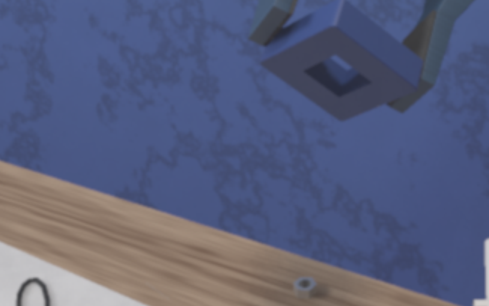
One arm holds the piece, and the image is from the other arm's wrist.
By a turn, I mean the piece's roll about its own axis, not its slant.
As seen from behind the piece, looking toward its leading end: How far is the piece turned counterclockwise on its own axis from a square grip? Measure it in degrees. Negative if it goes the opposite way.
16

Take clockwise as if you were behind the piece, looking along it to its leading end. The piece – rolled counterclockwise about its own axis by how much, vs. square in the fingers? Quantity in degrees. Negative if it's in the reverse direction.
16

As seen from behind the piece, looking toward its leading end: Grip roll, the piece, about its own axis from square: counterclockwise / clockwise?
counterclockwise

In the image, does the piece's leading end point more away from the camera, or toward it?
toward
